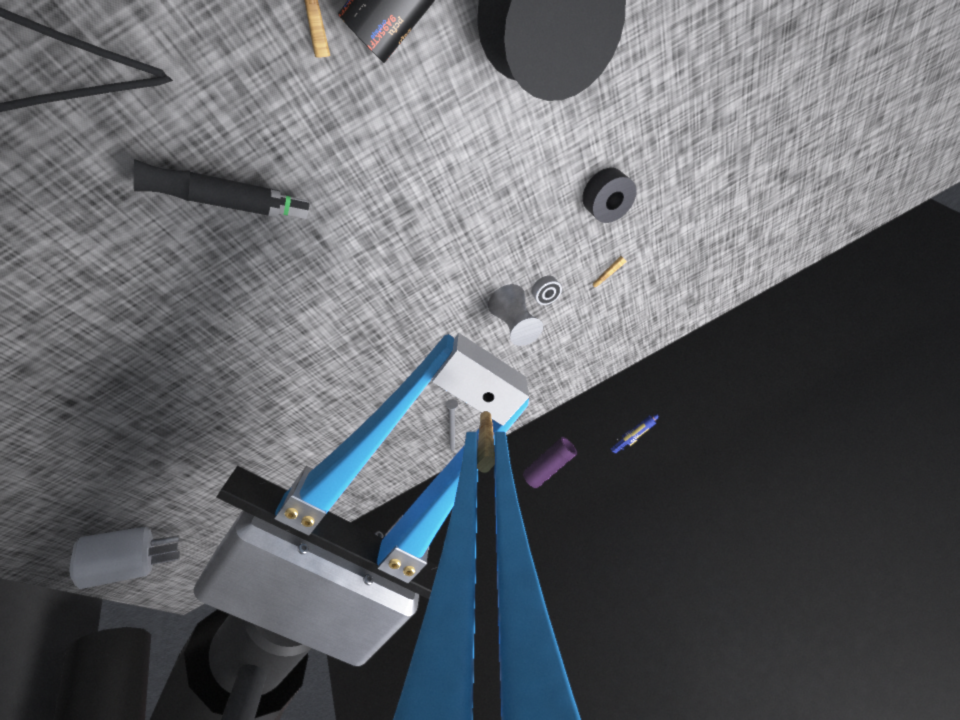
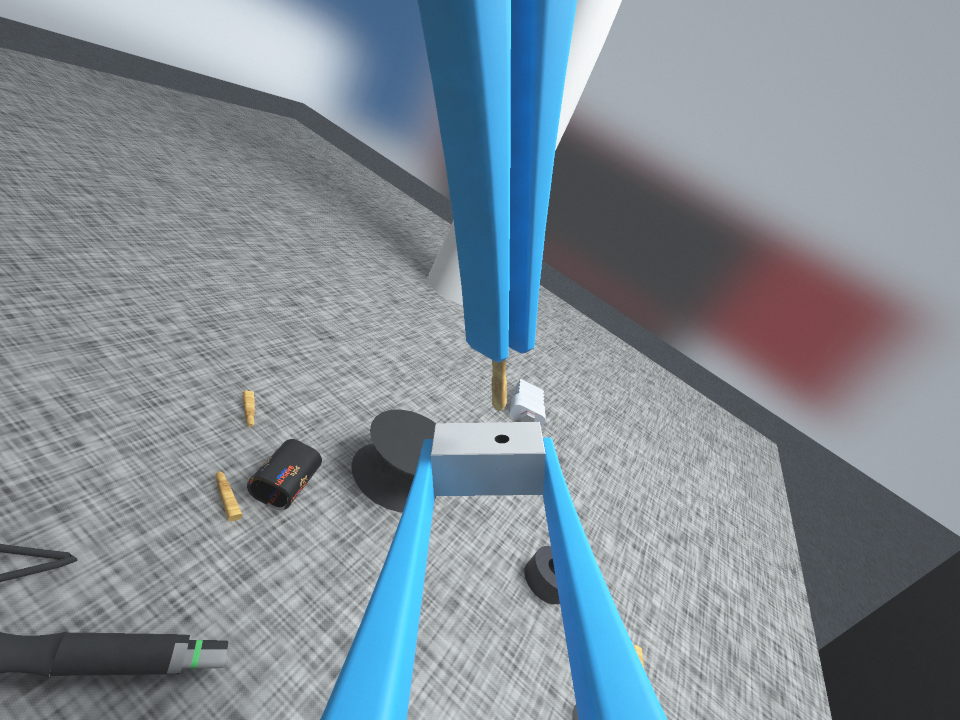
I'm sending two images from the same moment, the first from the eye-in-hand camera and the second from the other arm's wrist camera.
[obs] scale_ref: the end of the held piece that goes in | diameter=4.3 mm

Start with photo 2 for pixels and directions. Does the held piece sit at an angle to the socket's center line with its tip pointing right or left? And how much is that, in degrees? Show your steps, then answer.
Tip at [499, 408]
10 mm back along its center line: [498, 379]
If it were straight, that would be at [498, 379]
The difference has a component of 0.0 px left
At about 3.47 px/mm, that's 0.0 / 3.47 = 0.0 mm
Its back end leans asin(0.0 / 10) = 0° that way
Answer: 0 degrees

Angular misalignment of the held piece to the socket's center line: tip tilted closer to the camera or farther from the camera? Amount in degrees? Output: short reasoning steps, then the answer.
If it were straight, the held piece would be seen about 58° from end-on
It's seen about 58° from end-on
Its back end leans 58 - 58 = 0°
Answer: 0 degrees
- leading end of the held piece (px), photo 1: [485, 413]
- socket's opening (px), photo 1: [488, 397]
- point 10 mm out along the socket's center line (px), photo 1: [488, 411]
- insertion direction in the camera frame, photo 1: [0.01, -0.46, 0.89]
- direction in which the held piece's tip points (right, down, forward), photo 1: [0.01, -0.46, 0.89]
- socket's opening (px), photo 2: [501, 439]
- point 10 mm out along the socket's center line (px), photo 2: [501, 411]
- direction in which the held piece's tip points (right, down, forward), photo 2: [0.02, 0.89, 0.45]
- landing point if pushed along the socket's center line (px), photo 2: [499, 440]
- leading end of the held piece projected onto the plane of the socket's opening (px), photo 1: [485, 397]
